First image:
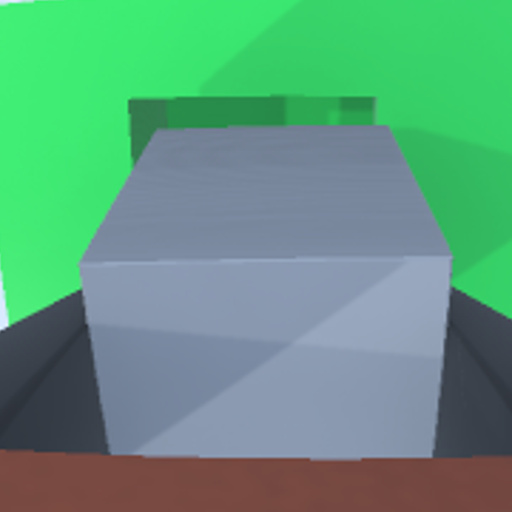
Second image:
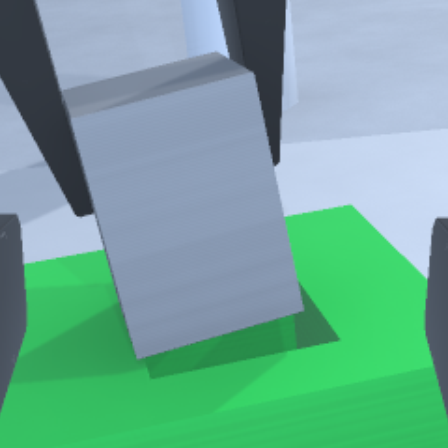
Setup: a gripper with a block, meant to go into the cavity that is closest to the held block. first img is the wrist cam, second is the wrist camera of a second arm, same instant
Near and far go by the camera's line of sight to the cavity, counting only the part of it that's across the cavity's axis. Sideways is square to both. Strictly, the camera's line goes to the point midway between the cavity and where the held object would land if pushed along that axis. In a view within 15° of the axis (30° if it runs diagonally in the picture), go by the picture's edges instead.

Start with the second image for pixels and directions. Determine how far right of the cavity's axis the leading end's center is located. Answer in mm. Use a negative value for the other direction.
-4.1
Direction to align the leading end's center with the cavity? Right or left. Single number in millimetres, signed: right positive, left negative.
+4.1
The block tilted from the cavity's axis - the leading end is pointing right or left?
right
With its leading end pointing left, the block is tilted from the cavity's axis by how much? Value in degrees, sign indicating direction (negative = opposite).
-6.0
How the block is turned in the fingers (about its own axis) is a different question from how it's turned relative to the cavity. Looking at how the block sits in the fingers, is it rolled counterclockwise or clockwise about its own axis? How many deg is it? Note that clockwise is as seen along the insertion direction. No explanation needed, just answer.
1.7 degrees counterclockwise
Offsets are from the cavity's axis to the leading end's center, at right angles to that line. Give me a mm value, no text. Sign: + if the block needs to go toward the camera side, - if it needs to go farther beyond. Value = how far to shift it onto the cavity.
1.2
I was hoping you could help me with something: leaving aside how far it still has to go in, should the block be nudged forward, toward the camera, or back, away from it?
forward
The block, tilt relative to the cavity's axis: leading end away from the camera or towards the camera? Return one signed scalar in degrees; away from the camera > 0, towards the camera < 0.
-3.3
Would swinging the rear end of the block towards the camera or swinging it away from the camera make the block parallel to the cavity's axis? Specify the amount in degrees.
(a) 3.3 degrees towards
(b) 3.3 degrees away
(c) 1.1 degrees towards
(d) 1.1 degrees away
a
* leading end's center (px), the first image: (274, 233)
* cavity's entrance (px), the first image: (252, 216)
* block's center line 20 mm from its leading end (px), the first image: (273, 288)
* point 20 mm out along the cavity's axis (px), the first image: (233, 257)
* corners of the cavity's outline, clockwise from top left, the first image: (127, 98), (376, 96), (370, 329), (145, 323)
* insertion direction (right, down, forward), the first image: [0.10, -0.40, 0.91]
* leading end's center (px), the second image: (205, 306)
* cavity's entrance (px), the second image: (226, 318)
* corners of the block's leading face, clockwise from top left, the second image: (118, 301), (263, 260), (304, 311), (137, 360)
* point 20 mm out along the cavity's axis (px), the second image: (216, 233)
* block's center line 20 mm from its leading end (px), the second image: (184, 220)
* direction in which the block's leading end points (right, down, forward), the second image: [0.21, 0.92, 0.34]
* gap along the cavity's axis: 3.0 mm
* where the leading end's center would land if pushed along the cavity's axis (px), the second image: (207, 318)
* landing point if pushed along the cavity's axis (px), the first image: (276, 227)
